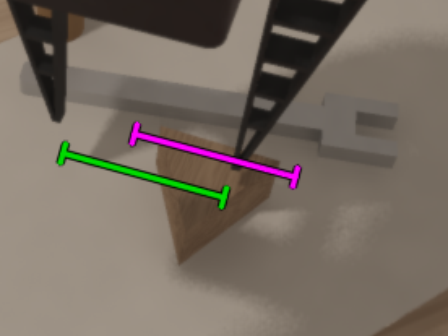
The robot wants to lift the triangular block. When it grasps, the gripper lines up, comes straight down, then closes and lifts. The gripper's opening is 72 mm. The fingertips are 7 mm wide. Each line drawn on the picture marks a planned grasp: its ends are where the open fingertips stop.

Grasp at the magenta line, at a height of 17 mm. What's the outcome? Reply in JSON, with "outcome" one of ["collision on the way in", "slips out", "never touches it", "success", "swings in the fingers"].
{"outcome": "success"}
